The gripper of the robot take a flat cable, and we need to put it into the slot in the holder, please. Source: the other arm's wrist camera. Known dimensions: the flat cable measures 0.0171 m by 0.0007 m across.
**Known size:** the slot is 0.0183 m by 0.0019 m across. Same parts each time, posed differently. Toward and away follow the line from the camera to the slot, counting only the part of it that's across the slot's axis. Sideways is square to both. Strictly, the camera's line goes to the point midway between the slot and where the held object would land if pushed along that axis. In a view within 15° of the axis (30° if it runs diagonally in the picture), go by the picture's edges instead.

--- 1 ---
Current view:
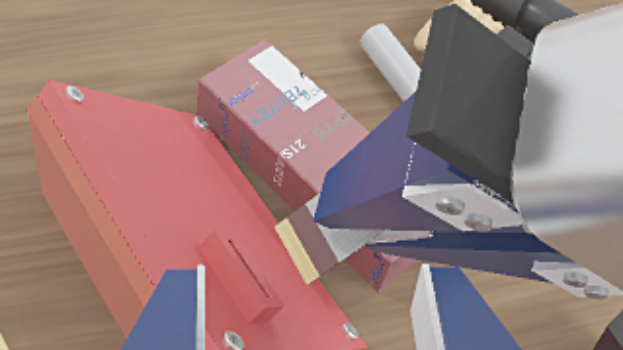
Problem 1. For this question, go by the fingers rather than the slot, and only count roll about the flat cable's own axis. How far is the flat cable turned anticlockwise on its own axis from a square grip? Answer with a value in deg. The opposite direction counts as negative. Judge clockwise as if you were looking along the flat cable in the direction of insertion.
+29.5
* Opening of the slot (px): (249, 267)

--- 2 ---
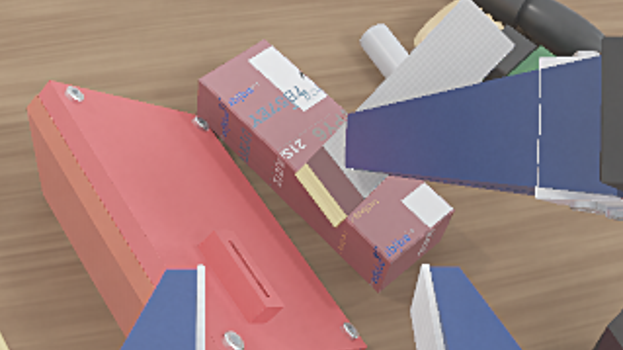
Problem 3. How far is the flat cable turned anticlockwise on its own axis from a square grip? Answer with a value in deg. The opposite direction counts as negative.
0.0
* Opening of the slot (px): (249, 267)

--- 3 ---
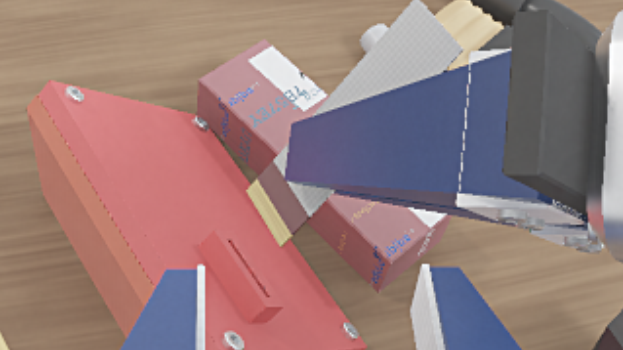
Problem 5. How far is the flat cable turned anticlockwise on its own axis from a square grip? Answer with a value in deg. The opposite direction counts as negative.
0.0
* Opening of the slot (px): (249, 267)

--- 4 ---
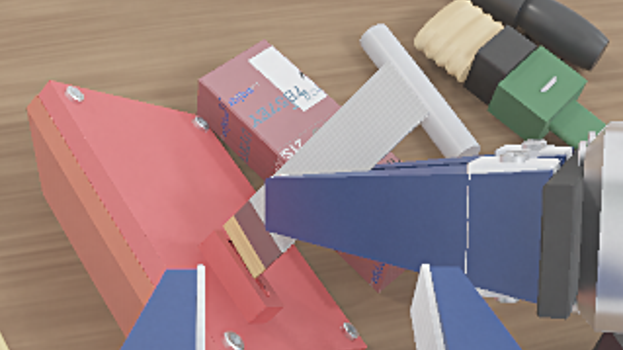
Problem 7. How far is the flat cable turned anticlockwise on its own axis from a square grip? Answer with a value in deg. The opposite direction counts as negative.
-20.1
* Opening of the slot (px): (249, 267)

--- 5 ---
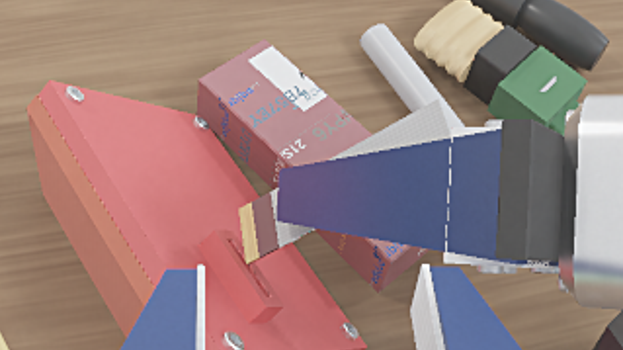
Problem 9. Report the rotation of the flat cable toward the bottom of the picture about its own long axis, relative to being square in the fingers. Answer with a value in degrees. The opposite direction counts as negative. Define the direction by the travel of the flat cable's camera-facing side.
-22.7
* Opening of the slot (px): (249, 267)

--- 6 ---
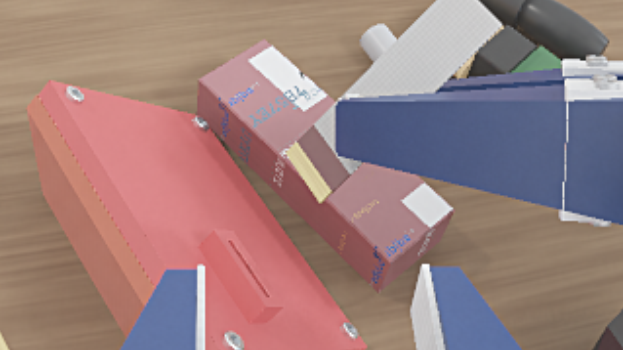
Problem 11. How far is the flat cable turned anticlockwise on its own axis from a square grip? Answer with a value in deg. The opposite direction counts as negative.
-31.4
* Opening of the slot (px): (249, 267)

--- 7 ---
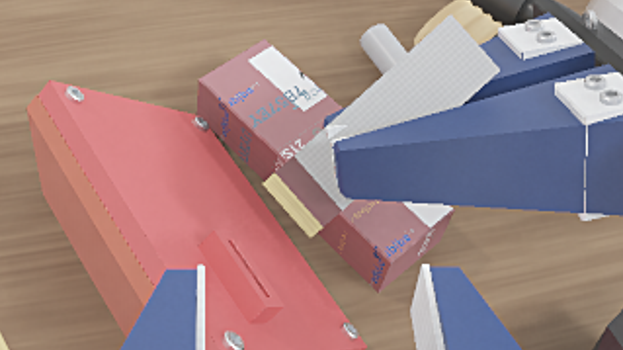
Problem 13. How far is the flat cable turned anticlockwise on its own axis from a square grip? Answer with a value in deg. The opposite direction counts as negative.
-27.3
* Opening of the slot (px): (249, 267)

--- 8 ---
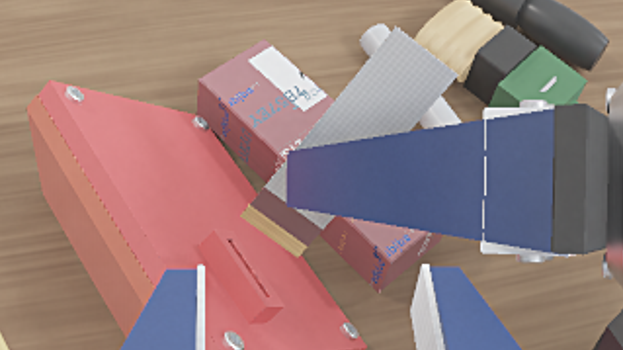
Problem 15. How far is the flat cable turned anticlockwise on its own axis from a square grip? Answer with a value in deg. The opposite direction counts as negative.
+31.5
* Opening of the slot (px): (249, 267)
